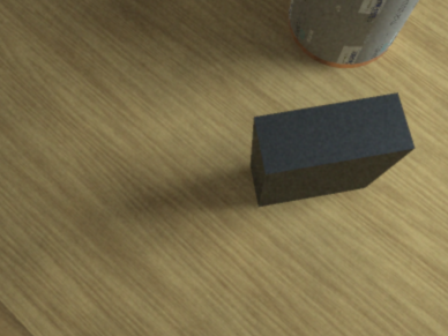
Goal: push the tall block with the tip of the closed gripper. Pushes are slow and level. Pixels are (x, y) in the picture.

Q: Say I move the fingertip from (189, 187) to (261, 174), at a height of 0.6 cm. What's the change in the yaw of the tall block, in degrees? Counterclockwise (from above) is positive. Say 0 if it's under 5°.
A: 0
